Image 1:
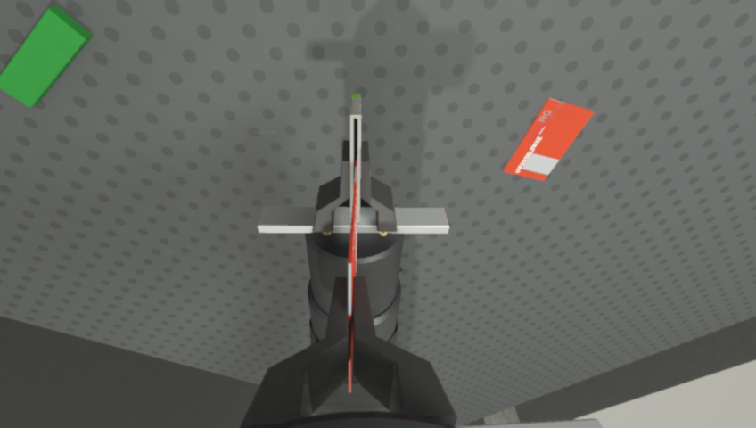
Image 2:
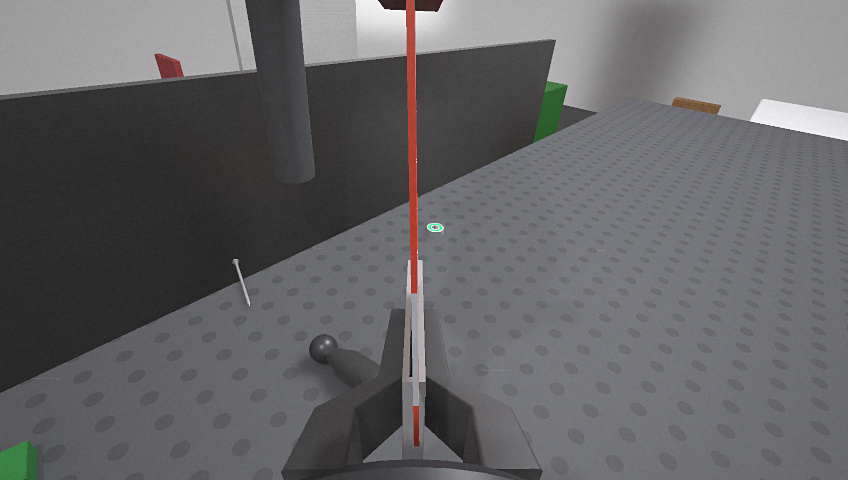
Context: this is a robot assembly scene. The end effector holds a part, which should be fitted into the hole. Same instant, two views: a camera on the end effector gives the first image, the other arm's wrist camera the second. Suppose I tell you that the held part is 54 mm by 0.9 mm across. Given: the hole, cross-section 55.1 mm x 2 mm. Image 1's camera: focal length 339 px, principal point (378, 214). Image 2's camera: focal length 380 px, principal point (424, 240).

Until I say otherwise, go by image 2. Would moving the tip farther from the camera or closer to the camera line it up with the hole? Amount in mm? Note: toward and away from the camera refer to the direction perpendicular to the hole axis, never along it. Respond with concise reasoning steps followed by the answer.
Image 2: tip at (416, 347), hole at (414, 305)
Image 1: tip at (356, 209), hole at (355, 173)
Let g be the gap along the axis, d the offset away from image 2's camera, and s the offset to the right in image 2
s ≈ 0.6 mm
In image 2 it looks -9.6 mm out along the axis: 0.84 g + 0.55 d = -9.6
In image 1 it looks 19.1 mm out along the axis: 0.41 g - 0.91 d = 19.1
Solving: g = 1.8 mm, d = -20.2 mm
So: farther, 20.2 mm
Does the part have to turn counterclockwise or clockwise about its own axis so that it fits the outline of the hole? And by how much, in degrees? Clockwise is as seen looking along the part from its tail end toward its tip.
0°
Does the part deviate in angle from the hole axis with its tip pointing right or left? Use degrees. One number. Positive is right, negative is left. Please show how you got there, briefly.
Tip at (416, 347)
50 mm back along its center line: (413, 122)
If it were straight, that would be at (419, 123)
The difference has a component of 6.1 px left
At about 5.46 px/mm, that's 6.1 / 5.46 = 1.1 mm
Its tail end leans asin(1.1 / 50) = 1° that way, so its tip points right
So: 1
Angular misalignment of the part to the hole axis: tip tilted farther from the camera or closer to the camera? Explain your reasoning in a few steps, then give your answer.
Tip at (416, 347)
50 mm back along its center line: (413, 122)
If it were straight, that would be at (419, 123)
The difference has a component of 1.8 px farther from the camera
At about 0.62 px/mm, that's 1.8 / 0.62 = 2.9 mm
Its tail end leans asin(2.9 / 50) = 3° that way, so its tip points closer to the camera
So: closer
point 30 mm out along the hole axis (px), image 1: (355, 201)
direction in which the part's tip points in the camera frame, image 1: [-0.03, -0.46, 0.89]
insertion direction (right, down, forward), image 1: [-0.05, -0.51, 0.86]
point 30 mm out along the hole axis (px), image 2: (415, 204)
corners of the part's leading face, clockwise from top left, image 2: (415, 295), (418, 295), (419, 440), (413, 440)
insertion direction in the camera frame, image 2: [-0.02, 0.92, 0.40]
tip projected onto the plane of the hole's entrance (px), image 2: (416, 353)
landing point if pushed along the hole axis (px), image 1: (356, 207)
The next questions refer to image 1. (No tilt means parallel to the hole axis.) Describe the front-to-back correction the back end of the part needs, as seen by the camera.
Leaning away from the camera
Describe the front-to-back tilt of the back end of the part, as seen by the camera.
Leaning toward the camera
